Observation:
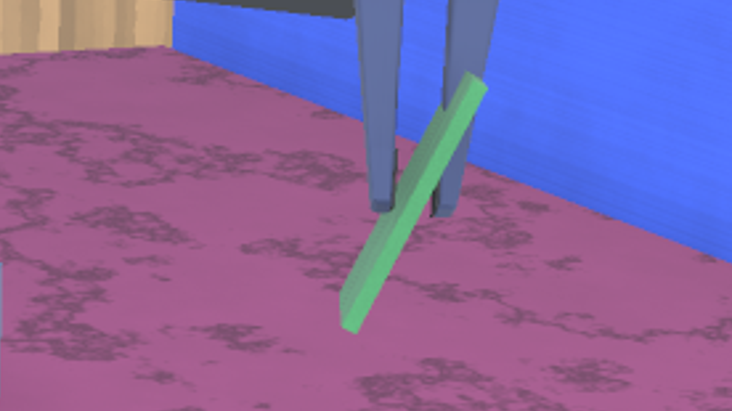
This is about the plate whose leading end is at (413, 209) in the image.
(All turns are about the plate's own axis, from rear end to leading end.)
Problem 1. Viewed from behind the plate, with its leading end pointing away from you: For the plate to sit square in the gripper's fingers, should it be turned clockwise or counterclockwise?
clockwise
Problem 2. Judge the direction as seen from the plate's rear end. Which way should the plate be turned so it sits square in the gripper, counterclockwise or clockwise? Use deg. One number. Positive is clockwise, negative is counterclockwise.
24
